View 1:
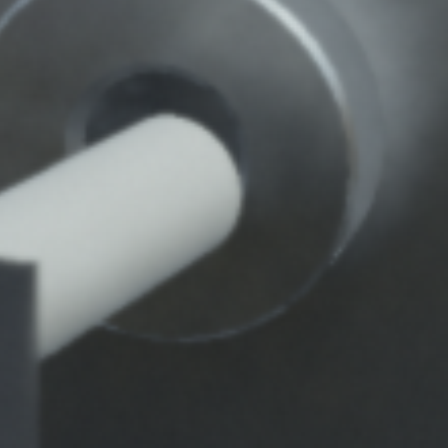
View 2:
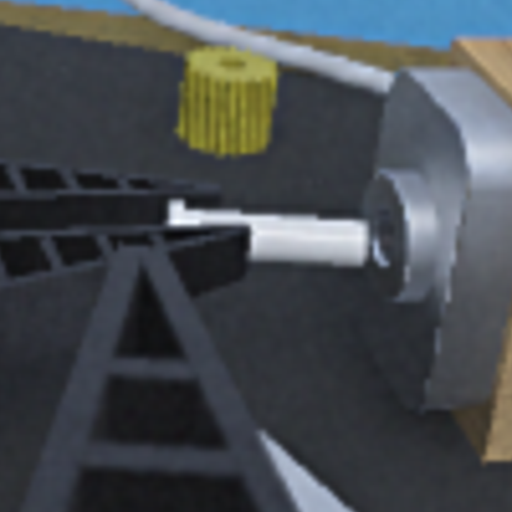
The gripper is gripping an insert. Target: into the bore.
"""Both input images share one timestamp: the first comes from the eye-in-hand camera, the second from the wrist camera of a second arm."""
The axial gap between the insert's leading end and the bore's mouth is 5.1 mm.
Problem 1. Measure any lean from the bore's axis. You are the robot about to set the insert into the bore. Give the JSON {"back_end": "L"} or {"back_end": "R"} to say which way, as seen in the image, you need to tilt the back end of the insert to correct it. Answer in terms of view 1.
{"back_end": "R"}
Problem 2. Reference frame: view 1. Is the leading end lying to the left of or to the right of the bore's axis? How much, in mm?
3.1 mm right
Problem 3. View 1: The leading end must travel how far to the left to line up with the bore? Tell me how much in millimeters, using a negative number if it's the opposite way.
3.1
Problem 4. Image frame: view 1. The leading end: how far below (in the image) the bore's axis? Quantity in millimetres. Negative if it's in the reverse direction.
-0.1
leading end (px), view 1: (176, 185)
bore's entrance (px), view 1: (156, 154)
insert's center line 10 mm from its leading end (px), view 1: (62, 251)
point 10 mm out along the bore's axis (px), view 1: (82, 219)
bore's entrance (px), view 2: (382, 236)
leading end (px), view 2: (362, 244)
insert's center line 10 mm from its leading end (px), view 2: (305, 240)
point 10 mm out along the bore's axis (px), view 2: (329, 238)
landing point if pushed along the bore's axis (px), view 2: (389, 243)
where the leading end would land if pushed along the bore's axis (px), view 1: (210, 153)
